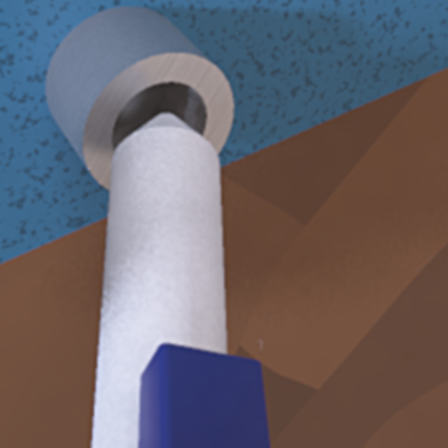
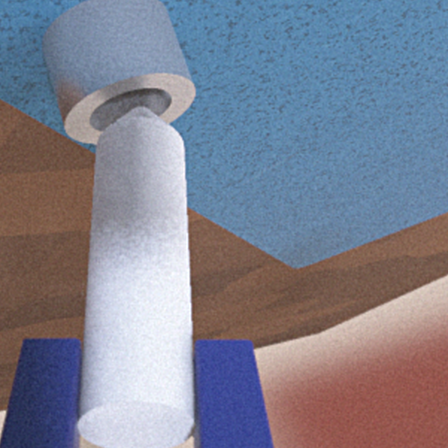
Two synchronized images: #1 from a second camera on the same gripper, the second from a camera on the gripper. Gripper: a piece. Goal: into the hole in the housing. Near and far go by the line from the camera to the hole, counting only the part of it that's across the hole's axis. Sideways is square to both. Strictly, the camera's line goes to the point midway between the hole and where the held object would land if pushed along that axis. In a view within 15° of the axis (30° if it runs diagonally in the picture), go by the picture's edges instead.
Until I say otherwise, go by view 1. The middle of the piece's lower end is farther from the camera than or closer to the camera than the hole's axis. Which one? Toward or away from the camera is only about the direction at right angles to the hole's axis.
Closer
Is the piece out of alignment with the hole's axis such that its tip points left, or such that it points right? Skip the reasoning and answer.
Right
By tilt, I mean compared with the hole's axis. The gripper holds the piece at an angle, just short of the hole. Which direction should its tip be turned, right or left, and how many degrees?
Left, 27 degrees
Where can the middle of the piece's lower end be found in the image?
(166, 122)
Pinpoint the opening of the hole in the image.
(160, 128)
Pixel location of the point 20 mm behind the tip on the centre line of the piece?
(165, 209)
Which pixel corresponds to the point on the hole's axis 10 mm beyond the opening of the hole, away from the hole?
(185, 158)
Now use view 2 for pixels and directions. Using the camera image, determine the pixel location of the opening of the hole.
(130, 111)
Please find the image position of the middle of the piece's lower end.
(140, 113)
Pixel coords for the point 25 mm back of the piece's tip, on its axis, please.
(139, 205)
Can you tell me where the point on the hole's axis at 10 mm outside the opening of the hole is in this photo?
(144, 153)
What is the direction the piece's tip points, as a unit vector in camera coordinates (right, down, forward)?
[0.00, -0.75, 0.66]
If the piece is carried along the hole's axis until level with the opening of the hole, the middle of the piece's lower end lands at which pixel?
(139, 109)
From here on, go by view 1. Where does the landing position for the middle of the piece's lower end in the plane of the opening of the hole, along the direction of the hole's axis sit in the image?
(163, 119)
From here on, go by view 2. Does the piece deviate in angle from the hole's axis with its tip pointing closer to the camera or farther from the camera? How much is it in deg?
24 deg farther
